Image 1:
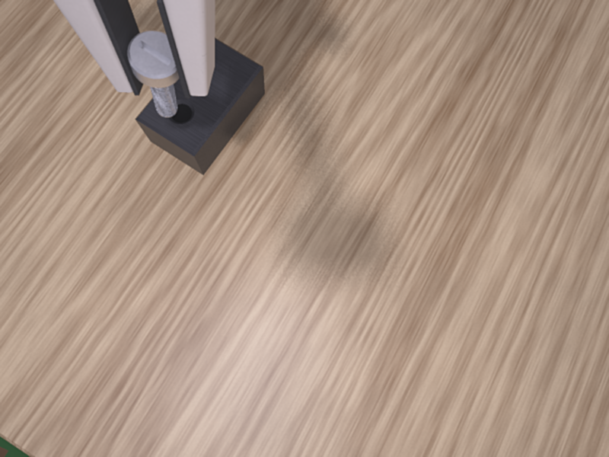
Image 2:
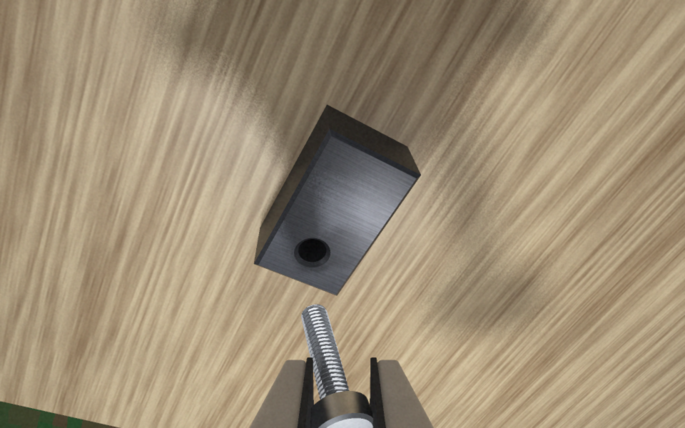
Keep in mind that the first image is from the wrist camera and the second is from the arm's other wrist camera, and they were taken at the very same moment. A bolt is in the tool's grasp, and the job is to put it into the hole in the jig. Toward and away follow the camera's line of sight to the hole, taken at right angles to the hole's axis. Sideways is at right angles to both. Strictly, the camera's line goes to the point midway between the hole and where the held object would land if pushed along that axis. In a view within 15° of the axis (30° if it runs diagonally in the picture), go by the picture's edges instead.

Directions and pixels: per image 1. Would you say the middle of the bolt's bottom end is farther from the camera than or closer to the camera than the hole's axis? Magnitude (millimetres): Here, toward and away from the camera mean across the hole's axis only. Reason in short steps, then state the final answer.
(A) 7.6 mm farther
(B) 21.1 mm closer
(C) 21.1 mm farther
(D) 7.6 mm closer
Image 1: leading end at [166, 107], hole at [180, 111]
Image 2: leading end at [313, 312], hole at [312, 253]
Let g be the gap along the axis, d the offset away from image 1's camera, and s the offset to the right in image 1
s ≈ -4.4 mm
In image 1 it looks 3.1 mm out along the axis: 0.52 g + 0.85 d + 0.02 s = 3.1
In image 2 it looks 17.9 mm out along the axis: 0.58 g - 0.69 d - 0.43 s = 17.9
Solving: g = 18.6 mm, d = -7.6 mm
So: D
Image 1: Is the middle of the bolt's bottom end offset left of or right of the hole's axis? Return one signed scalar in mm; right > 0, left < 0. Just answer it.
-4.4
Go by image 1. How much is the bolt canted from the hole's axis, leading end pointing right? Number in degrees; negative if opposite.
-6
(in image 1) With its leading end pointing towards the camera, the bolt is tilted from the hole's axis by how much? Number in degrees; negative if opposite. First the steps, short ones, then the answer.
If it were straight, the bolt would be seen about 33° from end-on
It's seen about 24° from end-on
Its rear end leans 33 - 24 = 9° closer to the camera, so its leading end points farther from the camera
So: -9
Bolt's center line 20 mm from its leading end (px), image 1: [161, 83]
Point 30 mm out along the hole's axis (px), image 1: [161, 69]
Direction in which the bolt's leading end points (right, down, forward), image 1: [-0.22, 0.13, 0.97]
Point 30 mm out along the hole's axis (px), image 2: [312, 318]
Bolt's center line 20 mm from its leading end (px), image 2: [328, 368]
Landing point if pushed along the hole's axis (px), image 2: [313, 274]
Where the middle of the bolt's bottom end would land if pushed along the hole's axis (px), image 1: [178, 130]
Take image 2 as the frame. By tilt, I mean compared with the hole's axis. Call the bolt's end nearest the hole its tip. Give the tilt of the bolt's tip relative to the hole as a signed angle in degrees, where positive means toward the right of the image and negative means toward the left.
-10°
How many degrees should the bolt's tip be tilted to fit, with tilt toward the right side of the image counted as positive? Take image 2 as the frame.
10°
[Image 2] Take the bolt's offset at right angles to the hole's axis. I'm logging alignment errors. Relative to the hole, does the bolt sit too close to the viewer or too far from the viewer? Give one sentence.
It sits too far from the viewer.
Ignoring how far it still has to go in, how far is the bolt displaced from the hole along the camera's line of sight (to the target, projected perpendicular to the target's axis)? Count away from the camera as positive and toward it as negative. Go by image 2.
+8.8 mm
